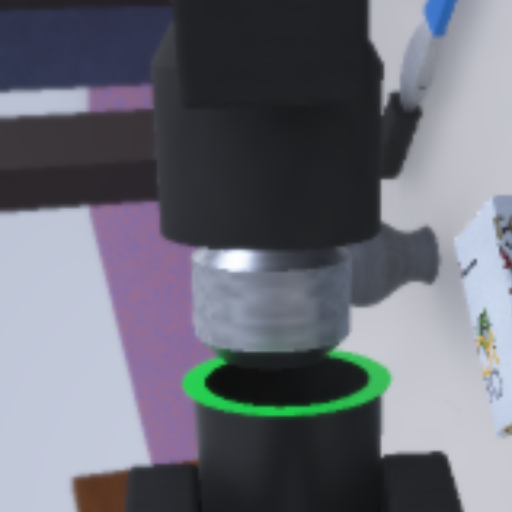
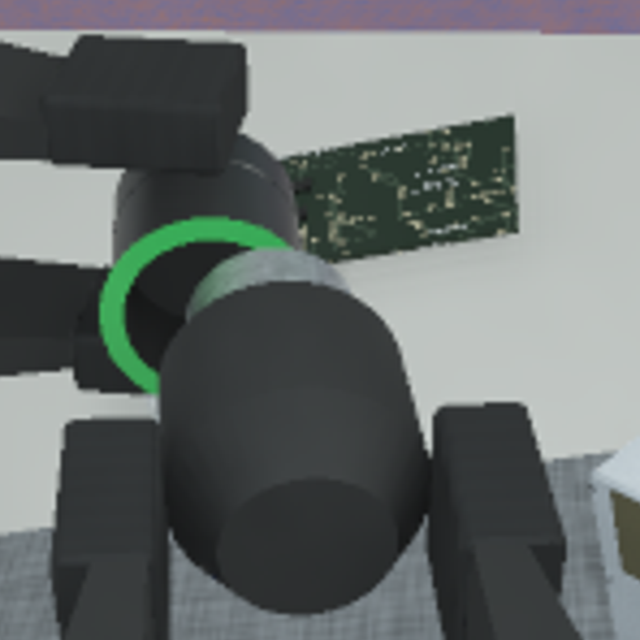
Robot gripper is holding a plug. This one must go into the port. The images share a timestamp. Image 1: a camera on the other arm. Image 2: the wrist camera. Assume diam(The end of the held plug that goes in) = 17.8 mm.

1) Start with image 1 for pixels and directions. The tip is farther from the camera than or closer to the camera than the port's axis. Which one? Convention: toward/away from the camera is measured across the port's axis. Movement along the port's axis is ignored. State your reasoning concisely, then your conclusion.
Image 1: tip at (273, 353), port at (287, 378)
Image 2: tip at (269, 309), port at (211, 316)
Let g be the gap along the axis, d the offset away from image 1's camera, and s the offset to the right in image 1
s ≈ -1.5 mm
In image 1 it looks 2.9 mm out along the axis: 0.95 g + 0.32 d = 2.9
In image 2 it looks 6.1 mm across the axis (right is positive): 1.0 d - 0.04 s = 6.1
Solving: g = 1.0 mm, d = 6.0 mm
Answer: farther
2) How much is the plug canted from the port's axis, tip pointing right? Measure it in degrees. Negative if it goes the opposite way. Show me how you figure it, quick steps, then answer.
Tip at (273, 353)
20 mm back along its center line: (269, 173)
If it were straight, that would be at (266, 174)
The difference has a component of 2.9 px right
At about 9.25 px/mm, that's 2.9 / 9.25 = 0.3 mm
Its tail end leans asin(0.3 / 20) = 1° that way, so its tip points left
Answer: -1
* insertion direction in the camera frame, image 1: [0.02, 0.89, 0.46]
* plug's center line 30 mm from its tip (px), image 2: (298, 490)
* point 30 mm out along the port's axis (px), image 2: (220, 494)
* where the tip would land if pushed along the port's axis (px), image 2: (268, 303)
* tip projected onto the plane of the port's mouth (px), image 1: (273, 362)
